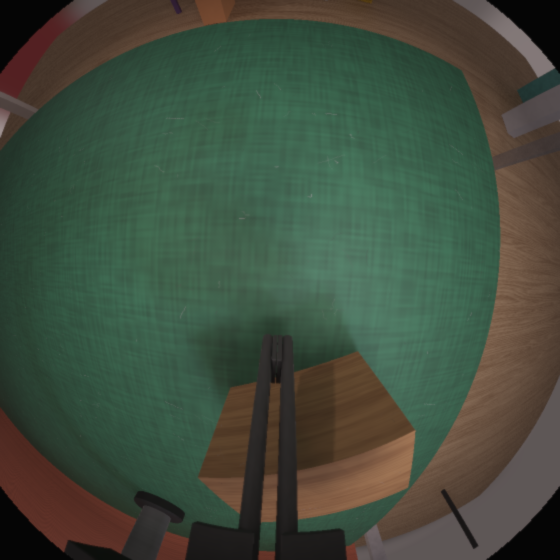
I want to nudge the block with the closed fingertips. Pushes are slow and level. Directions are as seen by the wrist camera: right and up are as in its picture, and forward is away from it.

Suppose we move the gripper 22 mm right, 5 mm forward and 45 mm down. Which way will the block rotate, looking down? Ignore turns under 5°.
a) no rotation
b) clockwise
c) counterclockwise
b

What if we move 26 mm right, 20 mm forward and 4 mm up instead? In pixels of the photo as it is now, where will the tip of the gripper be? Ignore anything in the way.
[319, 329]

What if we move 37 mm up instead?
[277, 276]

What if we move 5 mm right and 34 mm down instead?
[286, 401]
